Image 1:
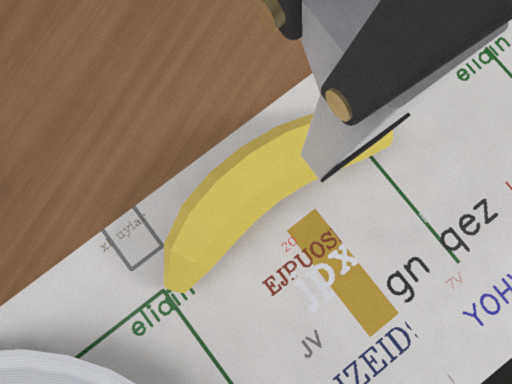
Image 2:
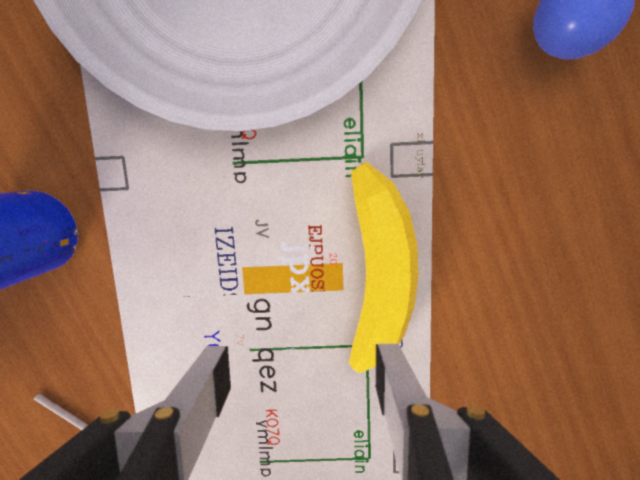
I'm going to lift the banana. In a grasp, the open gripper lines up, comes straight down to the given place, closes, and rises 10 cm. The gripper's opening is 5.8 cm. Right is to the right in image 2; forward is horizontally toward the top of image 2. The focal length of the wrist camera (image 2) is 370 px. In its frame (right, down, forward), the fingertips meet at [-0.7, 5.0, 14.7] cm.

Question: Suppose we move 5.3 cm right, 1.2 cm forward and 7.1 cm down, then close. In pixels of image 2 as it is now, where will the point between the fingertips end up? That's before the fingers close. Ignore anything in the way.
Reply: [401, 282]

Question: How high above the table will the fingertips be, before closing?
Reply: 3.6 cm

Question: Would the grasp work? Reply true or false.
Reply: false
